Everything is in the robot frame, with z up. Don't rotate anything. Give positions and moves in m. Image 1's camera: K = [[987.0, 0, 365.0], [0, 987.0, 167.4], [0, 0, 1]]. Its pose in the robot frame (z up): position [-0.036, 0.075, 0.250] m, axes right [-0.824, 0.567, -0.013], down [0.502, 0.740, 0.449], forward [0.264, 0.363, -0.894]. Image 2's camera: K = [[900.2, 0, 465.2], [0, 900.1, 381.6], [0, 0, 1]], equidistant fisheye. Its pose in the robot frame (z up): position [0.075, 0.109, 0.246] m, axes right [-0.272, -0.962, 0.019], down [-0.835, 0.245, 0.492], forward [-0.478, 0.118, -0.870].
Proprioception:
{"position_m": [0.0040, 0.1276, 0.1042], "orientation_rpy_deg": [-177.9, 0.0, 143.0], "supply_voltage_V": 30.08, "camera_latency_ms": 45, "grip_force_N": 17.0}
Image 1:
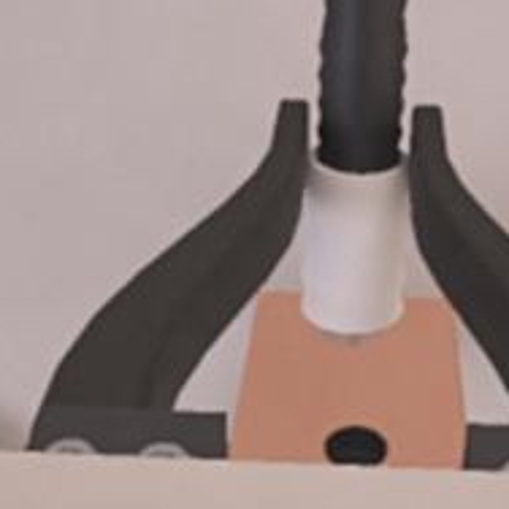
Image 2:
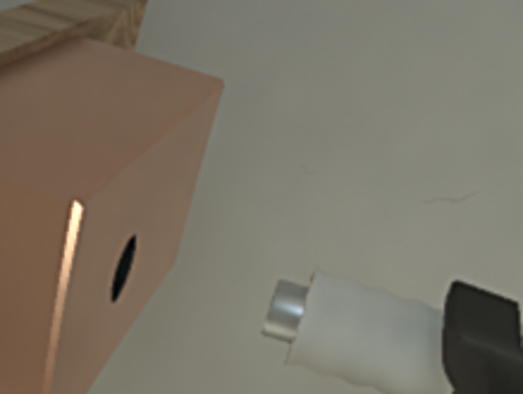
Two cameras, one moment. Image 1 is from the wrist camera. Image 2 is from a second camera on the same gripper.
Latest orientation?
[-177.9, 0.0, 143.0]
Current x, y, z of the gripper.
[0.0040, 0.1276, 0.1042]
